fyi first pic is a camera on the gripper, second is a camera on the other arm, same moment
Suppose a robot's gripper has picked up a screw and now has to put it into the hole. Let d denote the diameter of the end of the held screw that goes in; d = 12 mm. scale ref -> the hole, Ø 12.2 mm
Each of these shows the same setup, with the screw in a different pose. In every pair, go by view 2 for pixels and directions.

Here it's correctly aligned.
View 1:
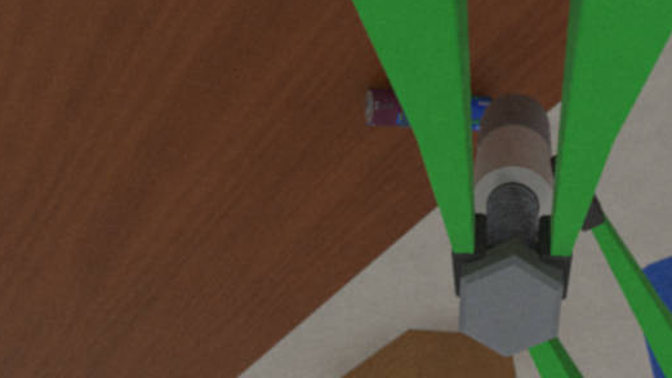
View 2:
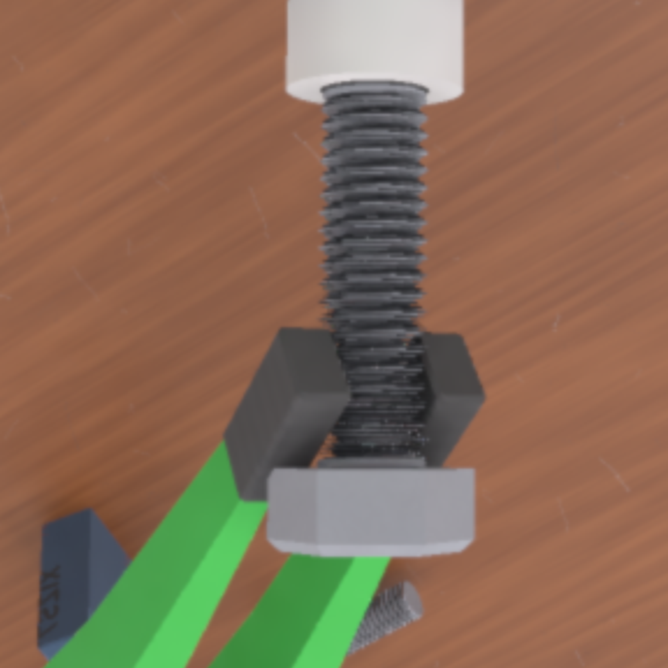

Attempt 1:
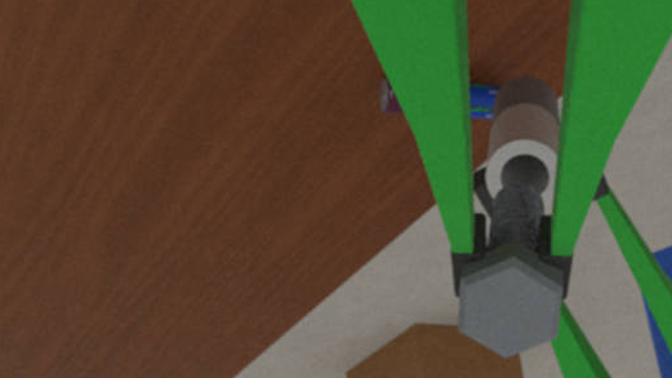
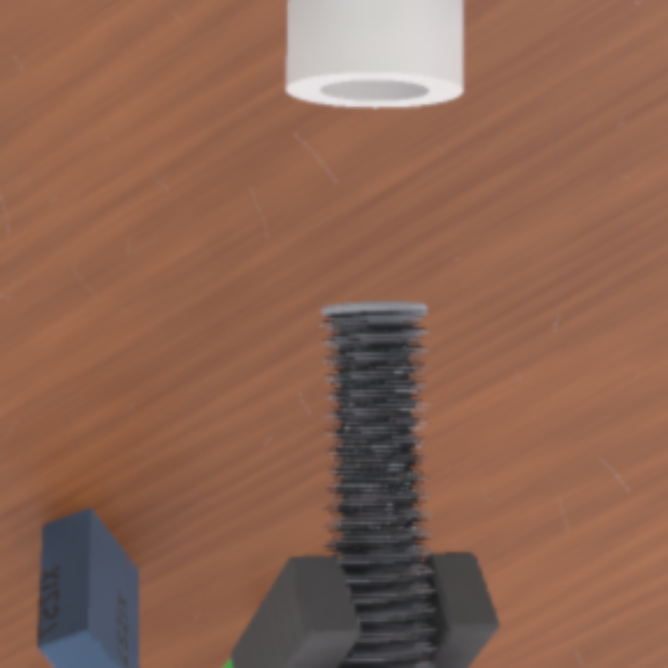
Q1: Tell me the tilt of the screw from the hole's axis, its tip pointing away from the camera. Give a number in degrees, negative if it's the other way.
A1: 0
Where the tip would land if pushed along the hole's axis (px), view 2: [376, 95]
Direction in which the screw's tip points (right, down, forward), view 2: [-0.02, -0.97, 0.23]

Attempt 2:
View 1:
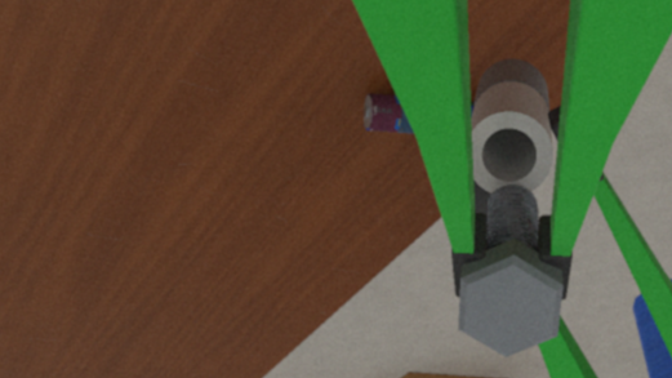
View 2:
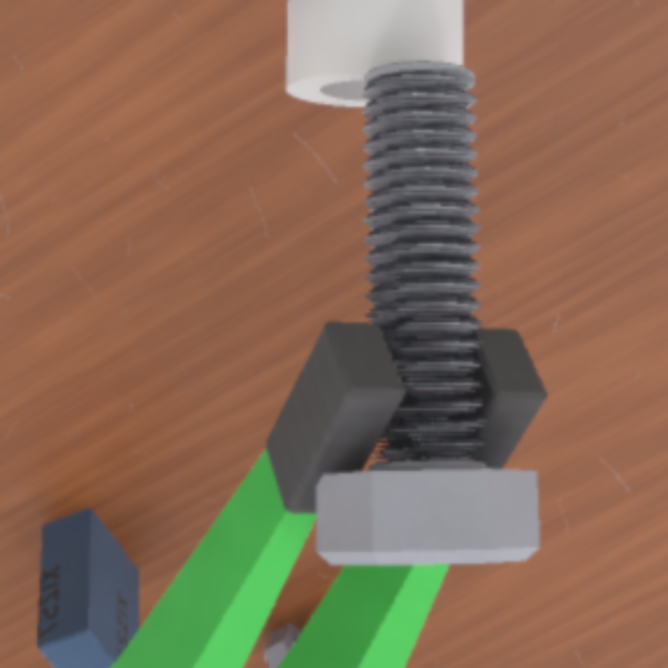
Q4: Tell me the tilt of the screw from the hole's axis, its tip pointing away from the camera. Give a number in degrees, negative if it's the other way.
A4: 3
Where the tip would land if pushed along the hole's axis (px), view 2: [418, 70]
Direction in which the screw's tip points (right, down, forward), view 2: [-0.02, -0.96, 0.28]

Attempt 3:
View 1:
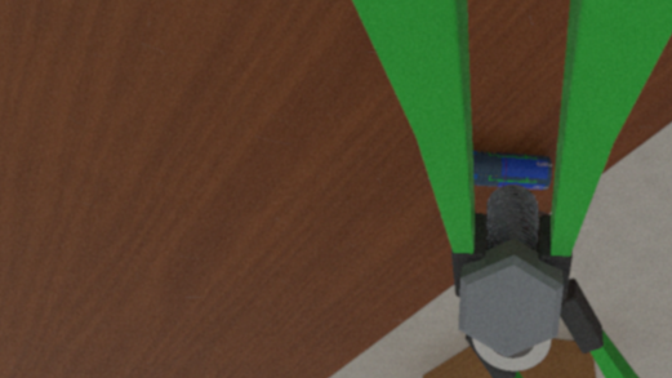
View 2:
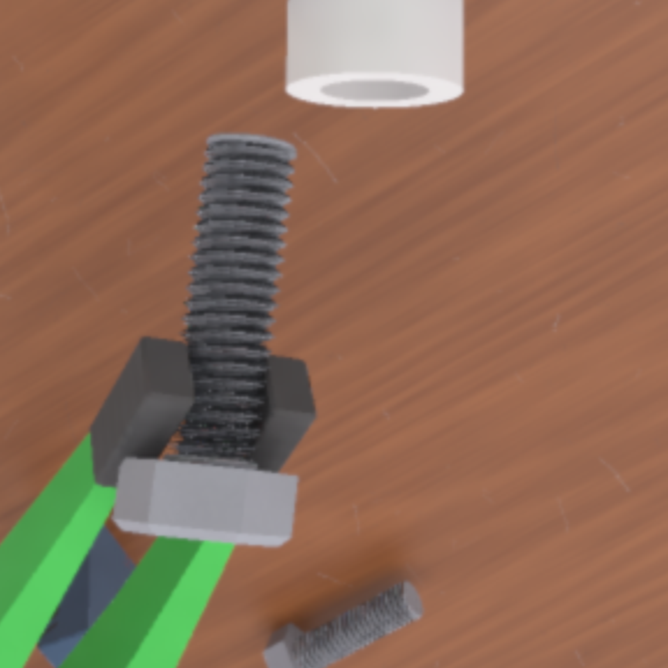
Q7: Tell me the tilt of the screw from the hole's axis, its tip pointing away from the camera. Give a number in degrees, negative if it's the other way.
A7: 2
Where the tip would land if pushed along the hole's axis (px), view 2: [252, 137]
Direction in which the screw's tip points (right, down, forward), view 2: [0.10, -0.96, 0.28]
